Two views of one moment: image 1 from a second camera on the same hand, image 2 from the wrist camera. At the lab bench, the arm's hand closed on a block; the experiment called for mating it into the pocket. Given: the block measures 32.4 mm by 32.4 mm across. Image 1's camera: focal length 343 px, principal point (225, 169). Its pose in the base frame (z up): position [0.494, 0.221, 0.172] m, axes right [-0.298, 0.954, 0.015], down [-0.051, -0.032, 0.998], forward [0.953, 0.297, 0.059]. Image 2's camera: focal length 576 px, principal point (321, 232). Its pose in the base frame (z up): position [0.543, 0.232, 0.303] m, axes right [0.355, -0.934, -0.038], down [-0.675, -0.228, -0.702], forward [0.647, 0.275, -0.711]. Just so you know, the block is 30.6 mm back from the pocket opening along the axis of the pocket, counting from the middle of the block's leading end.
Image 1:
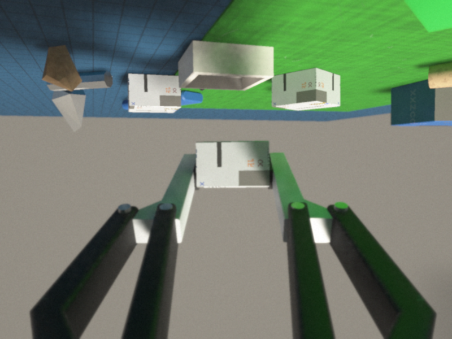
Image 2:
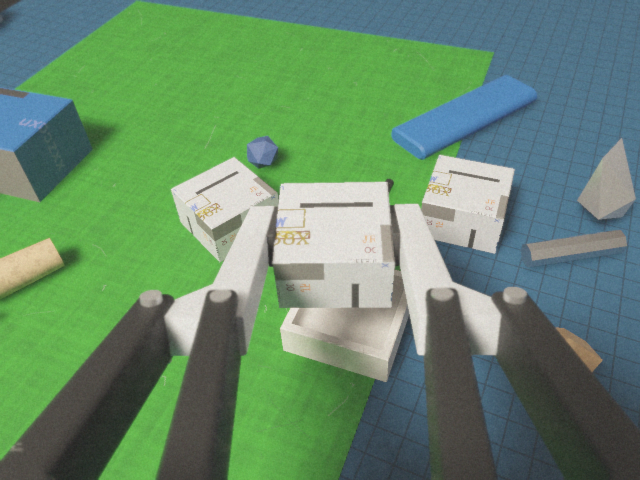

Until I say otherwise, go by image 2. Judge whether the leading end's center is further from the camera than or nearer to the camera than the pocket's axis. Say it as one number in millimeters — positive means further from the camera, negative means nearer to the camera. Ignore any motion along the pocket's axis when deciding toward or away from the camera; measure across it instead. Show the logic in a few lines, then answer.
Image 2: leading end at (335, 266), pocket at (351, 300)
Image 1: leading end at (233, 141), pocket at (222, 83)
Let g be the gap along the axis, d the offset away from image 2's camera, and s the offset to the right in image 2
s ≈ -5.1 mm
In image 2 it looks 10.4 mm out along the axis: 0.61 g + 0.79 d + 0.02 s = 10.4
In image 1 it looks 28.0 mm out along the axis: 0.98 g + 0.19 d + 0.01 s = 28.0
Solving: g = 30.6 mm, d = -10.4 mm
Final answer: -10.4

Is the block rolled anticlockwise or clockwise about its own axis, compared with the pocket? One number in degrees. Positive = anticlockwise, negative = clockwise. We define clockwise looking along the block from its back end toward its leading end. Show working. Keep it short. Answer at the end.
Across its leading end, its midline runs from (284, 267) to (386, 266)
Matched to the pocket, that would run from (288, 254) to (384, 279)
So it's rolled about 20° anticlockwise
Final answer: 20
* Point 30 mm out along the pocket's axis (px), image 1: (223, 141)
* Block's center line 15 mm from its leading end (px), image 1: (233, 172)
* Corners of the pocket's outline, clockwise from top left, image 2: (324, 257), (407, 278), (382, 350), (291, 323)
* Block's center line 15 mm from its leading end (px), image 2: (334, 232)
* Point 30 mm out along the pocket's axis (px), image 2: (351, 242)
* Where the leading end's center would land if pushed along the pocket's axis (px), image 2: (337, 324)
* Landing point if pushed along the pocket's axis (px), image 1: (232, 78)
